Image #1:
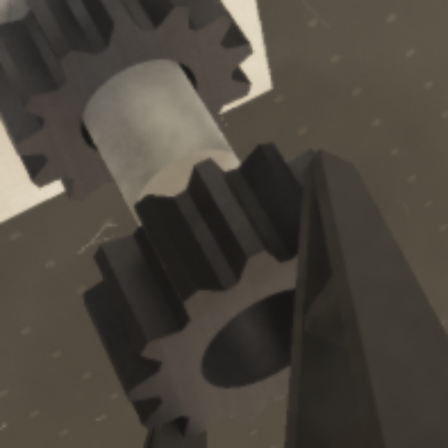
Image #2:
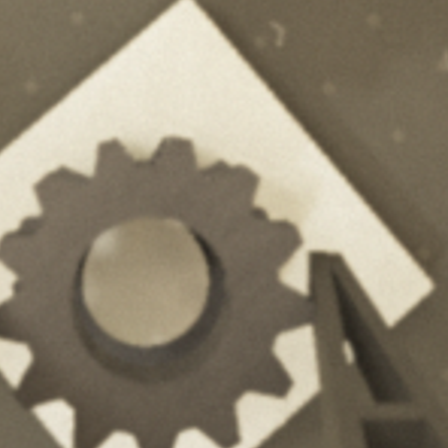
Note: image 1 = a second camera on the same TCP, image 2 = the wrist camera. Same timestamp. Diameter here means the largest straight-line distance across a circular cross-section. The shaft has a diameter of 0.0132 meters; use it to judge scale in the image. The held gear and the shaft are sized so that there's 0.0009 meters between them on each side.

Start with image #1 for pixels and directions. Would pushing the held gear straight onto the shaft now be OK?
Yes. It's lined up and straight, so slide it straight on.
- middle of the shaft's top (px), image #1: x=189, y=192
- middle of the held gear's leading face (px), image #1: x=216, y=246
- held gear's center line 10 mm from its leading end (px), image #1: x=256, y=319
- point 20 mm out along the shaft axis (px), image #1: x=270, y=333
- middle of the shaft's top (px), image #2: x=145, y=280
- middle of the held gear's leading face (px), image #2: x=149, y=288
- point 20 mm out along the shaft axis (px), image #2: x=145, y=297
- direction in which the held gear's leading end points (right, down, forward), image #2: [-0.01, 0.13, 0.99]
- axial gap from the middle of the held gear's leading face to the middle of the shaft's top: 7.8 mm
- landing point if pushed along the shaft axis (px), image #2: x=149, y=282
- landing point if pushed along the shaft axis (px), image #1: x=186, y=195
